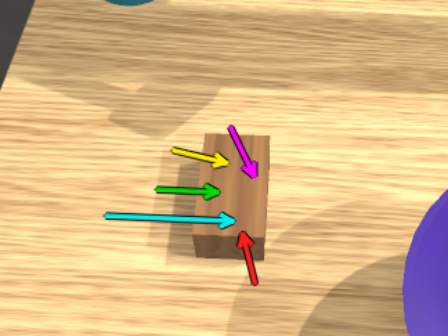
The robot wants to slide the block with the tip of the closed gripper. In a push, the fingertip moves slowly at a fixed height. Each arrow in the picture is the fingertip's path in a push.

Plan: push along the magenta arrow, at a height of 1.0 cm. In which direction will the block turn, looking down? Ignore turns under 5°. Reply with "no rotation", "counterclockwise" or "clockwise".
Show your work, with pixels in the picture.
The push goes from [230, 127] to [253, 175].
In the picture, it goes mostly down.
The center of mass is at [233, 195].
The push's line passes right of the center of mass.
Pushing down, right of the center of mass, turns it clockwise.
Answer: clockwise
